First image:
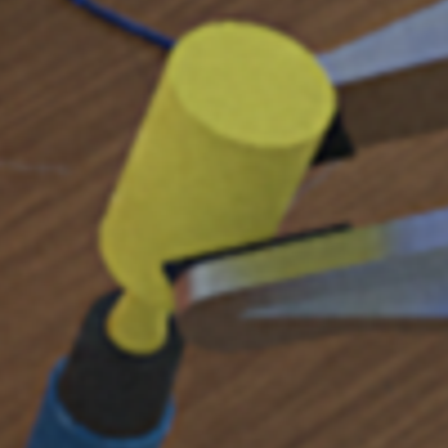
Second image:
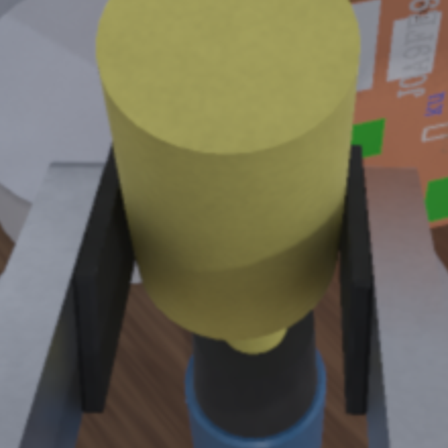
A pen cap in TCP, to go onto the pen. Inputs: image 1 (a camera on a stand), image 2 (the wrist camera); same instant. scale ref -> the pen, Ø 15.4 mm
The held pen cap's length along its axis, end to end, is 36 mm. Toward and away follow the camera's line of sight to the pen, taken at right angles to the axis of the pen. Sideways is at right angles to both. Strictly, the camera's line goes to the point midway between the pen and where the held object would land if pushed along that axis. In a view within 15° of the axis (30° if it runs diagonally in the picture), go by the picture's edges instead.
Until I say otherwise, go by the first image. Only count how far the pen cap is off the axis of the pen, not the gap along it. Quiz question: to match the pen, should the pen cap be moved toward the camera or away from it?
Away from it
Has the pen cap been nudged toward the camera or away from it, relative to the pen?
Toward it
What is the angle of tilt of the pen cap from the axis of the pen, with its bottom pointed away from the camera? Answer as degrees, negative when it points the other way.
-1
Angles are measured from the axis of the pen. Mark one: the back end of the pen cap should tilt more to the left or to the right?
left
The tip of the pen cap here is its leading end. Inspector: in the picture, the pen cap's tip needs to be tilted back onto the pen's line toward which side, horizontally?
Right
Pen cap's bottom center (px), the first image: (175, 253)
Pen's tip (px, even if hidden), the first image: (153, 283)
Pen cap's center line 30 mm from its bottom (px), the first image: (238, 112)
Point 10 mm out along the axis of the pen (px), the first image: (169, 239)
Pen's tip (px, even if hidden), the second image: (252, 277)
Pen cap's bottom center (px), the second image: (237, 246)
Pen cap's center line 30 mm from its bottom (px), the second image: (230, 81)
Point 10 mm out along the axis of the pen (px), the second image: (250, 231)
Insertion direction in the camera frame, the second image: [-0.05, 0.56, 0.83]
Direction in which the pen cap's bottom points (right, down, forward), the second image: [-0.06, 0.52, 0.85]
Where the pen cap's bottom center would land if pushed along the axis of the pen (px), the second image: (239, 286)
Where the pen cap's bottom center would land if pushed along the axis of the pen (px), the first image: (161, 291)
